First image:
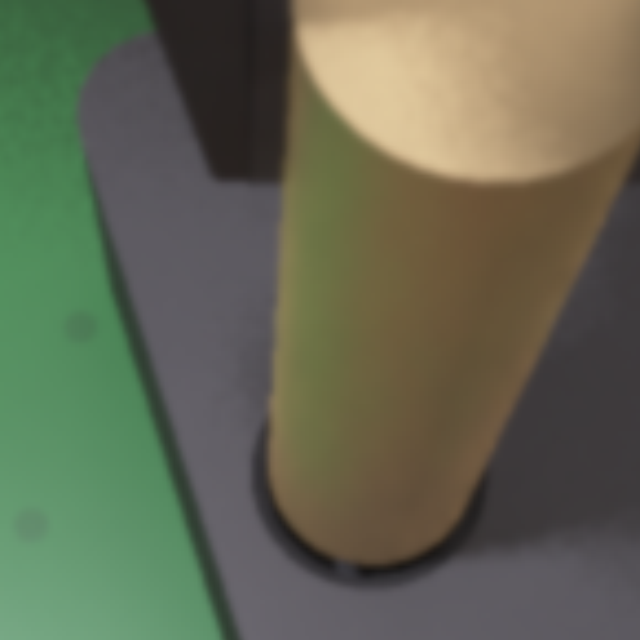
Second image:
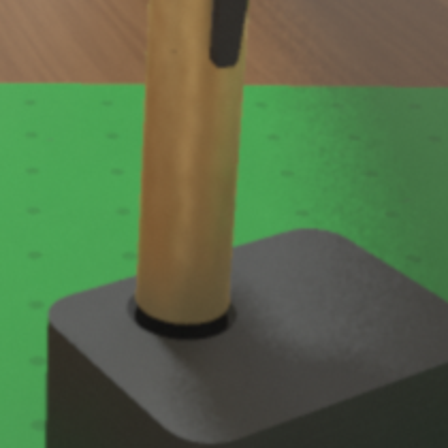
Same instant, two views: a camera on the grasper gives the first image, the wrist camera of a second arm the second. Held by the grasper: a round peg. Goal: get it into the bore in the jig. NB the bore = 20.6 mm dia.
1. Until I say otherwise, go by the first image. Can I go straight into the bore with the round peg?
Yes. It's lined up and straight, so slide it straight in.
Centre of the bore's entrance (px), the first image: (369, 473)
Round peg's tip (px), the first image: (371, 464)
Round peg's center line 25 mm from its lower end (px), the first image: (394, 374)
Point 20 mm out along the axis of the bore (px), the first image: (386, 406)
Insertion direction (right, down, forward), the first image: [0.00, 0.23, 0.97]
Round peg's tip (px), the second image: (182, 298)
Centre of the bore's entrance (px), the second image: (181, 310)
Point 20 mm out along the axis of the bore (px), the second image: (186, 228)
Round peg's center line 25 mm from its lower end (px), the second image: (187, 195)
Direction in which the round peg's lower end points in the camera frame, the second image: [-0.01, 0.94, 0.34]
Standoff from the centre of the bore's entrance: 3 mm
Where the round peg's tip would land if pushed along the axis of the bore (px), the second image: (181, 310)
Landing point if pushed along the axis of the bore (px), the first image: (368, 473)

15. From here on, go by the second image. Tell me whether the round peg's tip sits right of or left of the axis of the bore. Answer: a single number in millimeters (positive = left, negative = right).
0
